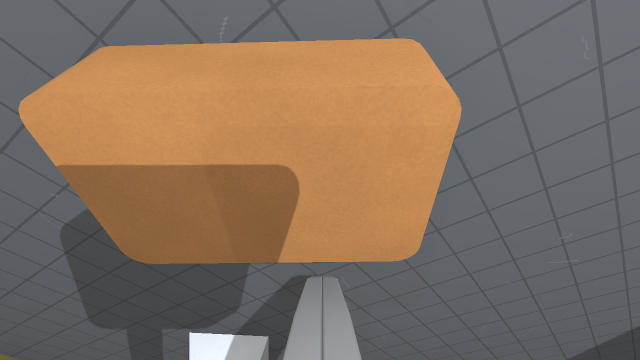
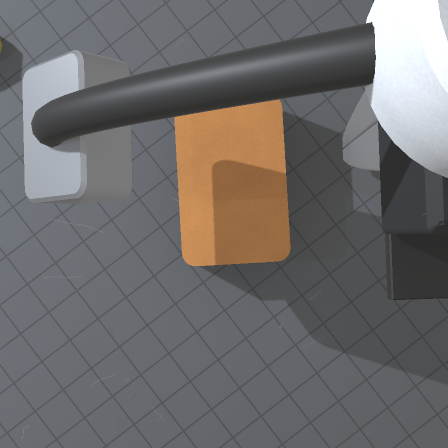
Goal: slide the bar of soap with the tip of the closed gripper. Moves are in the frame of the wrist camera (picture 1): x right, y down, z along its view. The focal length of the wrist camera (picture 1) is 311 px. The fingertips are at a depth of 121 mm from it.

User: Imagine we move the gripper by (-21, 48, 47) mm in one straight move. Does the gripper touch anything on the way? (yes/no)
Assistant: no
